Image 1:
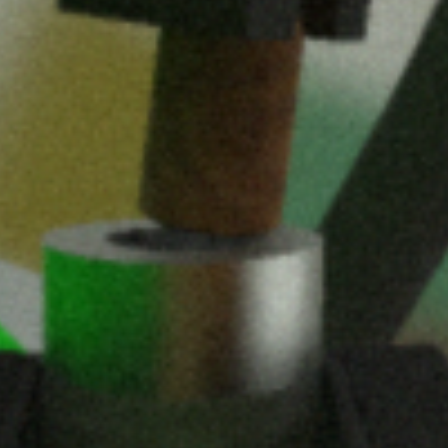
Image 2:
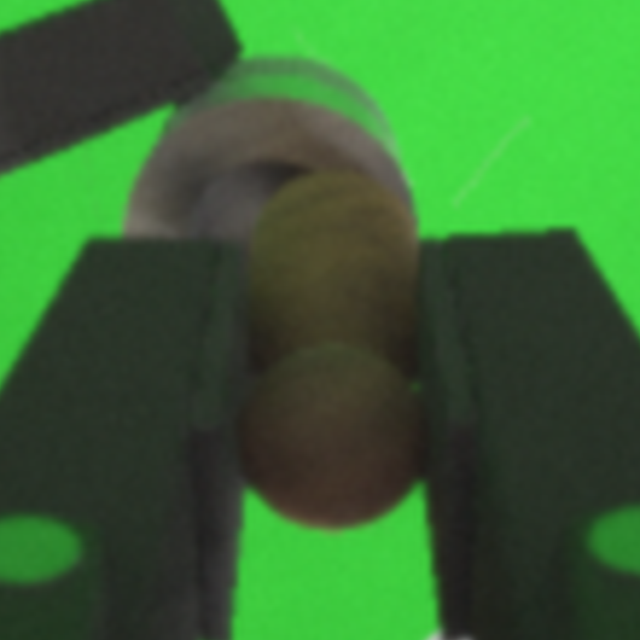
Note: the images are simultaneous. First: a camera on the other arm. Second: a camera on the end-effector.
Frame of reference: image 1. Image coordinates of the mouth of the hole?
(182, 238)

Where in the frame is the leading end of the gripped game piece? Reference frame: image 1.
(208, 219)

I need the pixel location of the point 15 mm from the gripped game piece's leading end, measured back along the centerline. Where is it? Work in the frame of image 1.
(228, 60)

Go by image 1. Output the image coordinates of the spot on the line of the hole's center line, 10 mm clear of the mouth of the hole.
(182, 126)

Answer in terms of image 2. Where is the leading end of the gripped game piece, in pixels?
(334, 241)

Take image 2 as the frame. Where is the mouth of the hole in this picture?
(270, 237)

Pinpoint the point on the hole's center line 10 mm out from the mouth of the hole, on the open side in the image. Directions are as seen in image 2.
(267, 272)

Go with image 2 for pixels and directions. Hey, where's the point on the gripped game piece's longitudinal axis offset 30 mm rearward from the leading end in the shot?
(333, 436)

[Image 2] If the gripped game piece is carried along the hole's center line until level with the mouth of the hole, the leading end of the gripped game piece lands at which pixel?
(334, 238)

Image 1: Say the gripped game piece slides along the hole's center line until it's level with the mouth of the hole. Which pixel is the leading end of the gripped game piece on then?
(208, 230)

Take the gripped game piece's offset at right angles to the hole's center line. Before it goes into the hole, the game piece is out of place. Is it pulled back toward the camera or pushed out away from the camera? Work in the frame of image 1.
Pushed out

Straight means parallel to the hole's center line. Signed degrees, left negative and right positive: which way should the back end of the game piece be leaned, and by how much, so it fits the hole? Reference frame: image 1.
-7°

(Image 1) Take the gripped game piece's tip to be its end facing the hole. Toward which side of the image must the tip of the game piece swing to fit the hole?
Right

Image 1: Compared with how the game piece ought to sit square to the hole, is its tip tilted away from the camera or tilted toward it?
Away from the camera
